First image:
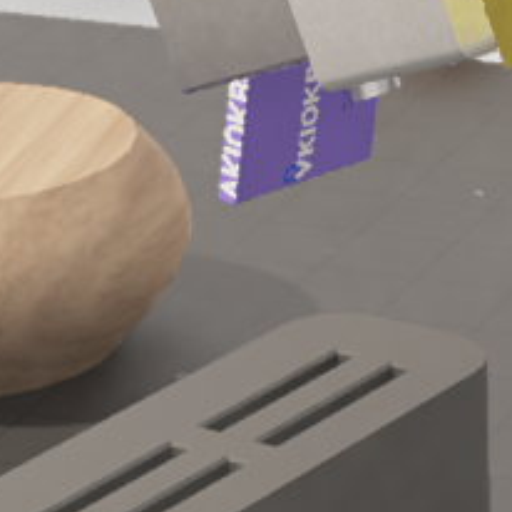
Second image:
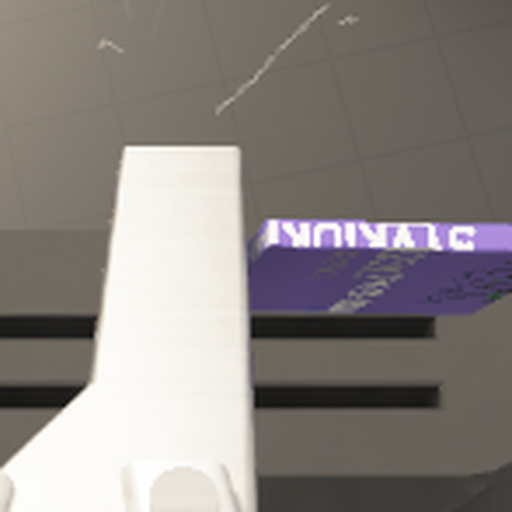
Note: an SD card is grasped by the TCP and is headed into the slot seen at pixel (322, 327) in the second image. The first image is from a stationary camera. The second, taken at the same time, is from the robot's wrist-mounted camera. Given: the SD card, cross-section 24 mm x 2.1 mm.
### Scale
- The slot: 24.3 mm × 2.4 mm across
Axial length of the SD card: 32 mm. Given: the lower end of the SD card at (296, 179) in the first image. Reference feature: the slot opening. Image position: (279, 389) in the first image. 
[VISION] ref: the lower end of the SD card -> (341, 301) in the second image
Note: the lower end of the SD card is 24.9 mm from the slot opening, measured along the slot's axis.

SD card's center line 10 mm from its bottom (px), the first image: (306, 89)
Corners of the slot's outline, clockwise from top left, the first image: (201, 425), (337, 349), (355, 354), (219, 430)
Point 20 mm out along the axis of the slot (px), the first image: (272, 215)
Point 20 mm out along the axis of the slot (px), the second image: (340, 276)
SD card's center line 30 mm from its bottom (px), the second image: (419, 241)
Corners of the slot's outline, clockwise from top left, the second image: (207, 316), (435, 316), (437, 338), (208, 338)
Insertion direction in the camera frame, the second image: [0.00, 0.39, 0.92]
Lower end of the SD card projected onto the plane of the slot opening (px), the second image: (318, 362)
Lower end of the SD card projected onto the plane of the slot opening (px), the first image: (304, 397)

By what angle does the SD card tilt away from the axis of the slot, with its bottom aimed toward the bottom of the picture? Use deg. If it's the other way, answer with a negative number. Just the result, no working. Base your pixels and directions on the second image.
-6

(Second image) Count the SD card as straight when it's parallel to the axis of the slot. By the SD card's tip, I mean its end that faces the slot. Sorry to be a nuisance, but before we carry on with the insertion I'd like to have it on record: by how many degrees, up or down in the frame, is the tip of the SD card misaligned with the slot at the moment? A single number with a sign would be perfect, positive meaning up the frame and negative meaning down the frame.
+6°

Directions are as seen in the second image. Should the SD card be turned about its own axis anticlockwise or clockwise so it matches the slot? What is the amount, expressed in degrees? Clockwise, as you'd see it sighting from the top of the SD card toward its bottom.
0°

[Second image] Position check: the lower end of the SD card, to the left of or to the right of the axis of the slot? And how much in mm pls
Left, 1 mm

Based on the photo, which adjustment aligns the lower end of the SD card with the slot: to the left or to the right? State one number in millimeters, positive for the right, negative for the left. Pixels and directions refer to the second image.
1

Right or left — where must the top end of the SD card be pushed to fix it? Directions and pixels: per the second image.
It must be pushed to the left.

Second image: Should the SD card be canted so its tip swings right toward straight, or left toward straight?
Right

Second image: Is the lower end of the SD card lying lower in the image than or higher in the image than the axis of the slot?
Lower

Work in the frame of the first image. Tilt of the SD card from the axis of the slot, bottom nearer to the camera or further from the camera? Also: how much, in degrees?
Nearer, 1°
